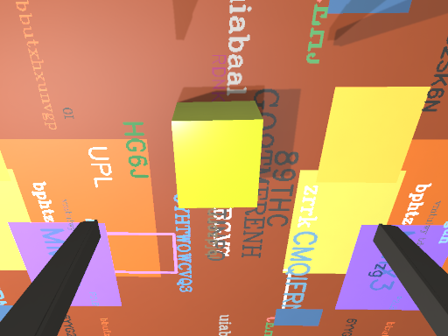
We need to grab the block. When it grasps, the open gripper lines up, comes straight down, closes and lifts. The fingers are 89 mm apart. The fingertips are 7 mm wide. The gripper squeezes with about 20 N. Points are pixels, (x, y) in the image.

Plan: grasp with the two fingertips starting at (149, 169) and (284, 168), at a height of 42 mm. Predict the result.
The fingers miss it, and close on air.
